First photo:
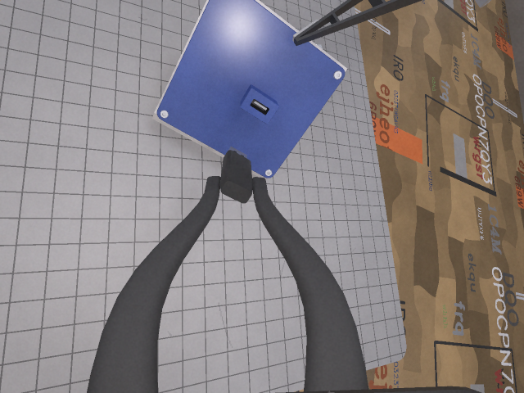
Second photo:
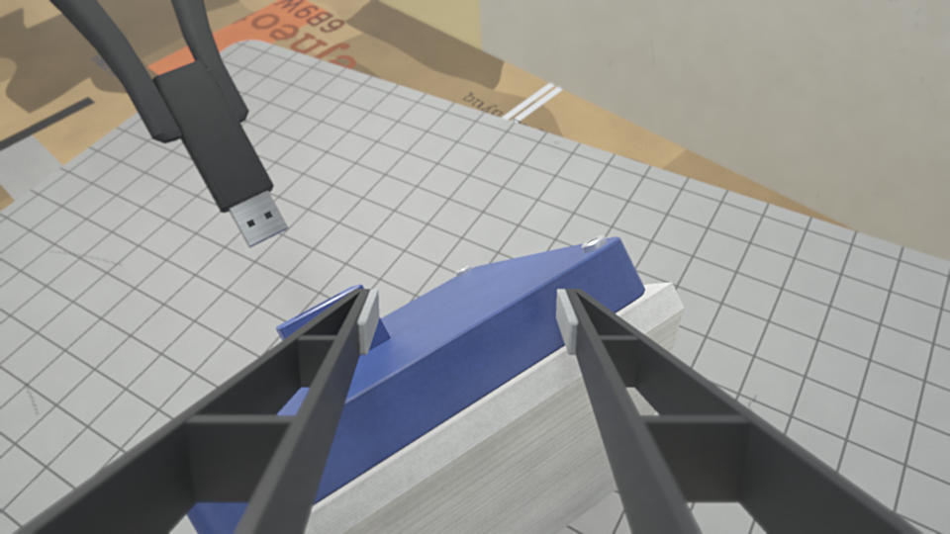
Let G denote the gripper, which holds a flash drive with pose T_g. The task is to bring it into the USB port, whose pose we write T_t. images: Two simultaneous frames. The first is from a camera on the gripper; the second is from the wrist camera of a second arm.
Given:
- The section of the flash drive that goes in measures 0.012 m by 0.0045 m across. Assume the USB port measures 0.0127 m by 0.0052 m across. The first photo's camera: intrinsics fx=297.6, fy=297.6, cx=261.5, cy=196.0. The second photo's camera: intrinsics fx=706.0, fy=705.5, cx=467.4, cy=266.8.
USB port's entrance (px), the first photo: (259, 107)
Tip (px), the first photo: (237, 153)
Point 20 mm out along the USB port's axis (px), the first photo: (261, 114)
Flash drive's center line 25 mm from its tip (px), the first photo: (236, 169)
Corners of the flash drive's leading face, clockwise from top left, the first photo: (230, 145), (247, 154), (243, 160), (227, 151)
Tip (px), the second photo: (268, 238)
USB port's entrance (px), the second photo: (317, 305)
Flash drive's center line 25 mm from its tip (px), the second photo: (225, 159)
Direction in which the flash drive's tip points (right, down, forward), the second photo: [0.46, 0.88, 0.09]
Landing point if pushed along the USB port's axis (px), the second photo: (306, 306)
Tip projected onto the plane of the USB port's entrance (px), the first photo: (237, 141)
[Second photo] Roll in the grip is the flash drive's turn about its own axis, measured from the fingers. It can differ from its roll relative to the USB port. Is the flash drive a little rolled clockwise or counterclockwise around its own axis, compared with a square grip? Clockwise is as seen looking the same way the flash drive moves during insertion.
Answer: Clockwise
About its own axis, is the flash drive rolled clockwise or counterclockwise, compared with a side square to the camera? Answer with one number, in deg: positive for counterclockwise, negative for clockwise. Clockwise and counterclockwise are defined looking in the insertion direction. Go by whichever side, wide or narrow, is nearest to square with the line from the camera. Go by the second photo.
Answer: +7
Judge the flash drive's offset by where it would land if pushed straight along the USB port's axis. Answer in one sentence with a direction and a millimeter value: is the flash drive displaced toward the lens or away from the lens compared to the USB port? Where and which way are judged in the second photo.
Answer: It is displaced 28.4 mm away from the lens.
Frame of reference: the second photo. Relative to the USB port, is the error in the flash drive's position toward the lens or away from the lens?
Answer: Away from the lens
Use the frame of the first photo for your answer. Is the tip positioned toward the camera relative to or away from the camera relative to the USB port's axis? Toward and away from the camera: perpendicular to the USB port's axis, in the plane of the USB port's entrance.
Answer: Away
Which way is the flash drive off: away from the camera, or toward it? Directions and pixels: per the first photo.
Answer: away
